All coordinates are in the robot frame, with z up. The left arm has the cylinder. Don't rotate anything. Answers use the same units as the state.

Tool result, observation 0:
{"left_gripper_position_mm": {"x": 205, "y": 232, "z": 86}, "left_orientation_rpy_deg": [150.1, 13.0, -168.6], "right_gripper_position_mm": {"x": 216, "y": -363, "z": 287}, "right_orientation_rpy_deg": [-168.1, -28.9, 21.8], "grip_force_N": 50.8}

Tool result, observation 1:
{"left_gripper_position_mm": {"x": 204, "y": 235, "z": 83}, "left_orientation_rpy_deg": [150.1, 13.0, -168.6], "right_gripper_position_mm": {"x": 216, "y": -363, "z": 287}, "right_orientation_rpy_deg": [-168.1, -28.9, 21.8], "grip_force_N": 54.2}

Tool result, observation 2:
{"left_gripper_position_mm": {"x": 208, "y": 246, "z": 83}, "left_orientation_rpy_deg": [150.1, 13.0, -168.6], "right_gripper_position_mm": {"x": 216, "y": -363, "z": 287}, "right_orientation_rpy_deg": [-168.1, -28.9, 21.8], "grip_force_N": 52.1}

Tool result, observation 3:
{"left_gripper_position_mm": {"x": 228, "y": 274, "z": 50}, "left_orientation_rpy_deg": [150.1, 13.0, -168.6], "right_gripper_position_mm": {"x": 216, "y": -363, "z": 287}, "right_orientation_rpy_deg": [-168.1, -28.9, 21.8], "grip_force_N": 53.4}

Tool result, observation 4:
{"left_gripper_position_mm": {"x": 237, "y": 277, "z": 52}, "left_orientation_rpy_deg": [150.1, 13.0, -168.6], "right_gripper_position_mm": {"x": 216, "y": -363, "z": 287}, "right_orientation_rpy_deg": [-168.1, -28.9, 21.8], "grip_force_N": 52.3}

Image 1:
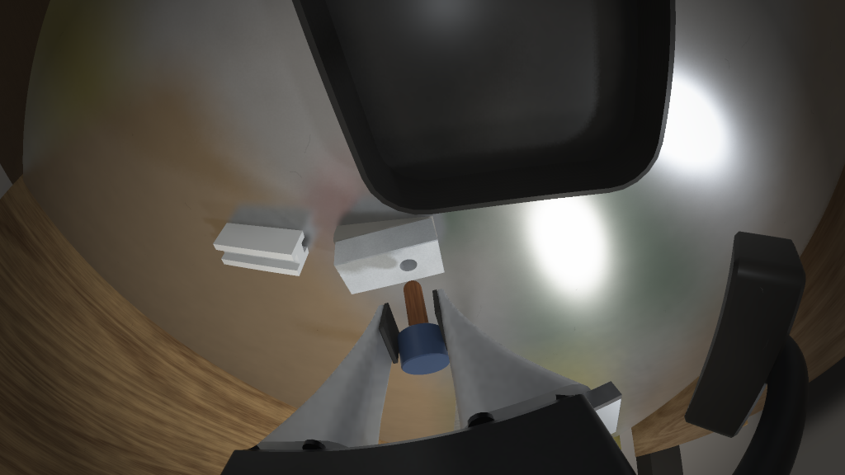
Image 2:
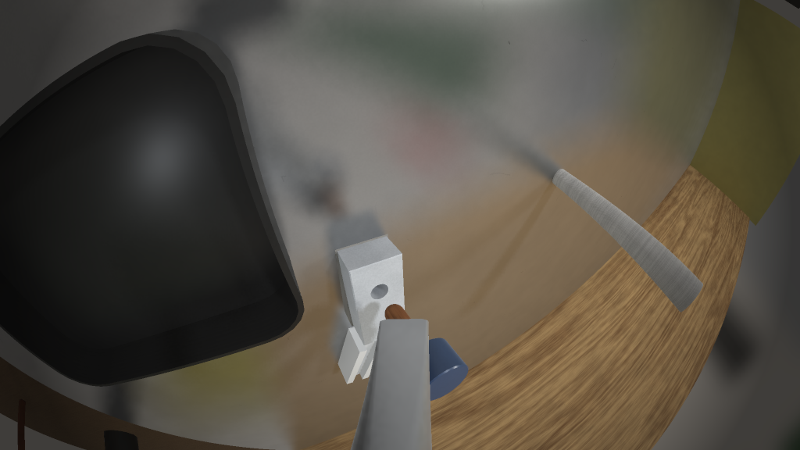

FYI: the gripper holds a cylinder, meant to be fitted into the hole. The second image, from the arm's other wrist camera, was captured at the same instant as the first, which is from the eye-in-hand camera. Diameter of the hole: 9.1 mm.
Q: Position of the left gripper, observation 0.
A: {"x": 205, "y": 232, "z": 86}

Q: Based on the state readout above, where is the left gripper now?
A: {"x": 237, "y": 277, "z": 52}
